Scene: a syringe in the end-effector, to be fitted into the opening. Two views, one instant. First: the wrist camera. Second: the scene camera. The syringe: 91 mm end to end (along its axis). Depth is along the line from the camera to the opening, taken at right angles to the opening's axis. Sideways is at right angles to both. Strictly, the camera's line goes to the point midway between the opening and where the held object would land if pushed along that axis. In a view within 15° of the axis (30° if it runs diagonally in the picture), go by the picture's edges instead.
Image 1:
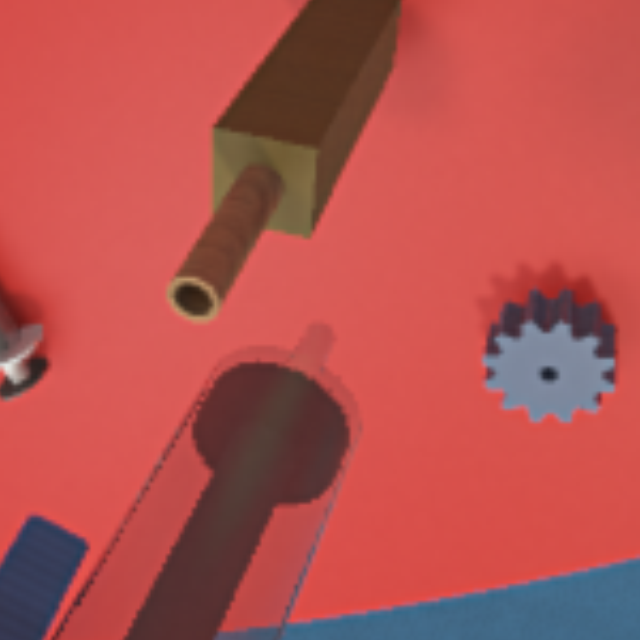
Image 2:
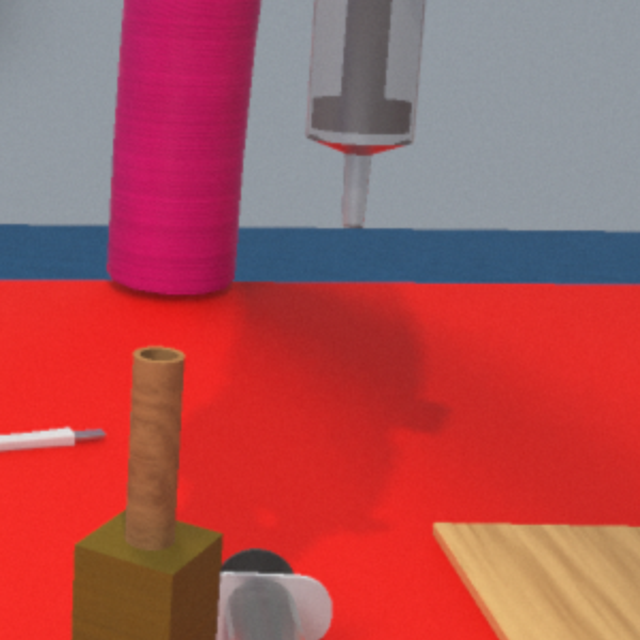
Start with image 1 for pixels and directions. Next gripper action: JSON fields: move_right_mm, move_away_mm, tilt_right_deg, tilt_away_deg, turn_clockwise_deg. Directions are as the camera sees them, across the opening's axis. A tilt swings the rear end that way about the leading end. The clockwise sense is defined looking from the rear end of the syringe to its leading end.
{"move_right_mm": -21.5, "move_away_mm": 33.1, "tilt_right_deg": 3, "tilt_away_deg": 2, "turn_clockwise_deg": 0}
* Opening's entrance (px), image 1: [193, 299]
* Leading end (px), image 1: [321, 333]
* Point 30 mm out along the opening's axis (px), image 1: [130, 406]
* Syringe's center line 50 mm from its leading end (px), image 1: [196, 586]
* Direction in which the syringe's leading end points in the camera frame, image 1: [0.24, -0.46, 0.86]
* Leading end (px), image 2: [352, 226]
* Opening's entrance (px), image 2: [159, 354]
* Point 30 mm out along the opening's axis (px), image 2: [166, 215]
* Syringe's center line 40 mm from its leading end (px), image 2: [367, 32]
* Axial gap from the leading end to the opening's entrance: 28.0 mm
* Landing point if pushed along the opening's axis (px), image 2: [341, 354]
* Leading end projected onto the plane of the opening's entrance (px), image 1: [364, 230]
